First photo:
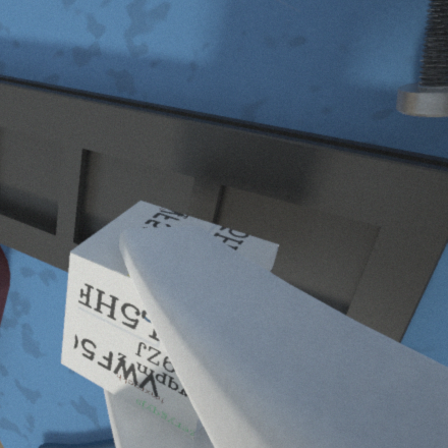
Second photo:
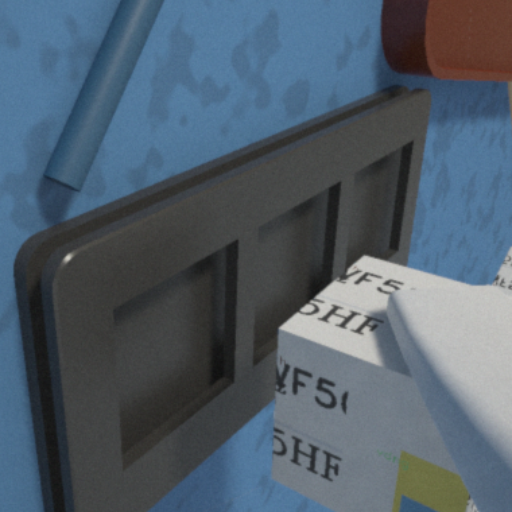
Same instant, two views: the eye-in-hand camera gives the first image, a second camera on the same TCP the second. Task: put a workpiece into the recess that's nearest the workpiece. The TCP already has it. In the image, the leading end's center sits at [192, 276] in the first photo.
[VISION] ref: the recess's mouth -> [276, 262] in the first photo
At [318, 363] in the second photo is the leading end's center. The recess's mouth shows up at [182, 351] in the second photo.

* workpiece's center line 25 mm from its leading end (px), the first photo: [138, 333]
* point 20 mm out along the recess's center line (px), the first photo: [251, 304]
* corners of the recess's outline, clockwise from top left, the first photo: [220, 184], [381, 226], [334, 344], [196, 290]
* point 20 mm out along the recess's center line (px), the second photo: [284, 399]
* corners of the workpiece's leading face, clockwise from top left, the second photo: [277, 328], [363, 255], [349, 389], [270, 478]
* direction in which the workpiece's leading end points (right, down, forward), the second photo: [-0.78, -0.25, 0.57]
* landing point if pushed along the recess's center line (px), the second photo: [226, 323]
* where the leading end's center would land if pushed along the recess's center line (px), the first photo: [221, 242]

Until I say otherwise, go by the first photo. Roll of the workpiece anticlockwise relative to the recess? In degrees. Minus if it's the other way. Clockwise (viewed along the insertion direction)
0.4

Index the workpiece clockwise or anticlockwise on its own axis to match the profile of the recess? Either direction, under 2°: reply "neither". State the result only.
neither

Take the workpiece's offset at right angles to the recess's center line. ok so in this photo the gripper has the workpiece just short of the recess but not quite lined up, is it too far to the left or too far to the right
too far to the left

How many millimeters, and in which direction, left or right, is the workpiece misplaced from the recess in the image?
12.3 mm, left

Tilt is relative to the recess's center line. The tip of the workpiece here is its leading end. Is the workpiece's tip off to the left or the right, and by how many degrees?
The right, 2.2°

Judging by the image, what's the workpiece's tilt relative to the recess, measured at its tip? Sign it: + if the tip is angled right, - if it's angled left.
2.2°

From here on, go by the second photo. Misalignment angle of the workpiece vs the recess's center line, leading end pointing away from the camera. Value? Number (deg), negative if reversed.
-1.4
